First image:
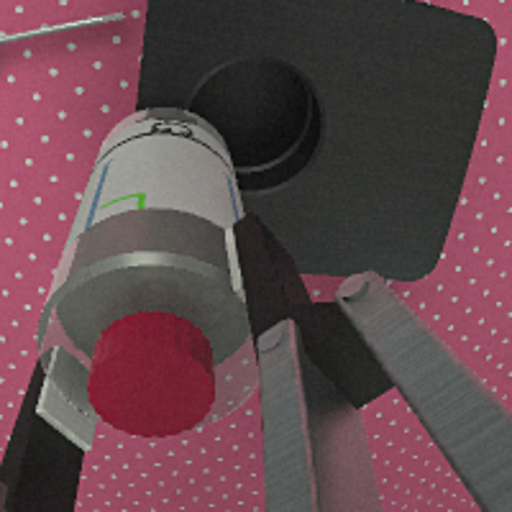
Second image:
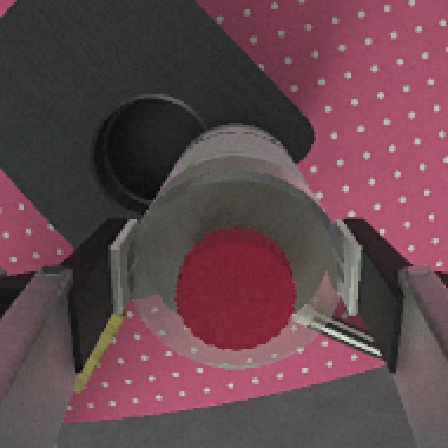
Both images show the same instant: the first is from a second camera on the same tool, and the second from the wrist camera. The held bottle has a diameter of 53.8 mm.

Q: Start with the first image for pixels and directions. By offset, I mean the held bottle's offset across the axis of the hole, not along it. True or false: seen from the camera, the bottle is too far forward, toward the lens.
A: False

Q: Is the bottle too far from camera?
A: Yes

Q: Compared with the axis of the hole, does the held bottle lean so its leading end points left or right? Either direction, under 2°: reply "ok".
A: ok
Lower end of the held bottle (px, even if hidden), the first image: (164, 171)
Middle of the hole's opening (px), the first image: (255, 128)
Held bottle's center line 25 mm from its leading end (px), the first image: (162, 196)
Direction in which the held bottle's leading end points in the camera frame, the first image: [0.04, -0.34, 0.94]
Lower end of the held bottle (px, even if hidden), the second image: (235, 183)
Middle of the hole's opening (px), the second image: (151, 158)
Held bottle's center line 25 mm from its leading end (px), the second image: (235, 195)
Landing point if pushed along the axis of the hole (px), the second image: (235, 180)
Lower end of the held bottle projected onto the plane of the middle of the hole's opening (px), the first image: (164, 166)
